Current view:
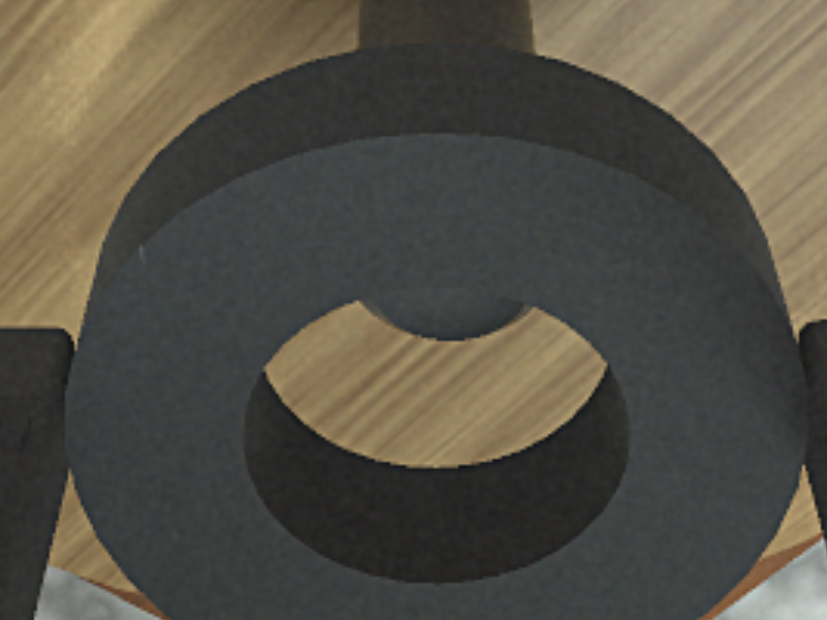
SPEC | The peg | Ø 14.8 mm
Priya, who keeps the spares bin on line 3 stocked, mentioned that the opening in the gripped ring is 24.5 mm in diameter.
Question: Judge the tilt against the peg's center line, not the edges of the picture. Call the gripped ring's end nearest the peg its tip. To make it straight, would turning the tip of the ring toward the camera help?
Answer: Yes

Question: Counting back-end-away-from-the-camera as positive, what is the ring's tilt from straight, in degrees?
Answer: -4 degrees

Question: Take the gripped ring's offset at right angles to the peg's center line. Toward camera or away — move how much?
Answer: 2 mm toward the camera.

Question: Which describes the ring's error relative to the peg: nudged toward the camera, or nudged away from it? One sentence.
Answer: It's nudged away from the camera.

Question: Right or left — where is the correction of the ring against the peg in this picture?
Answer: Right
